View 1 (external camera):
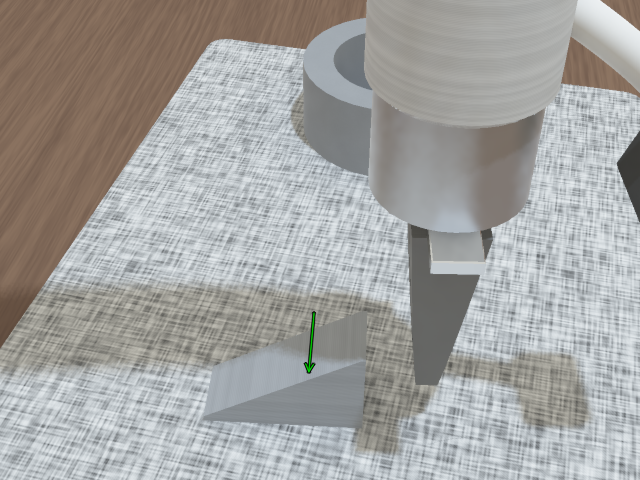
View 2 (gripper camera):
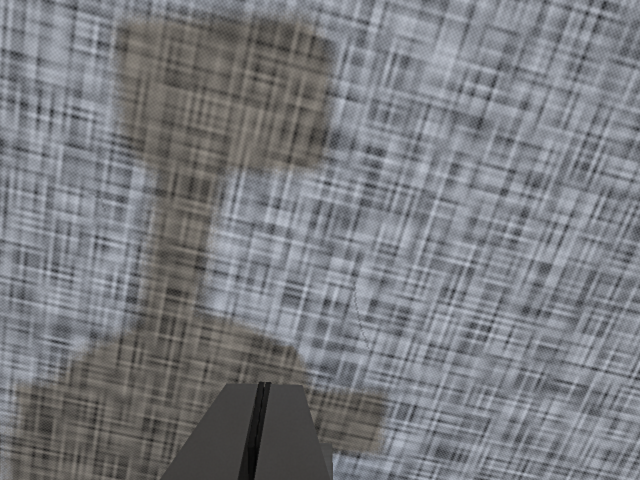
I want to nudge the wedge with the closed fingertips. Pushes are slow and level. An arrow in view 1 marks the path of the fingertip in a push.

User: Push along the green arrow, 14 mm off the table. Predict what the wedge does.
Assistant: It slides along with almost no turn.
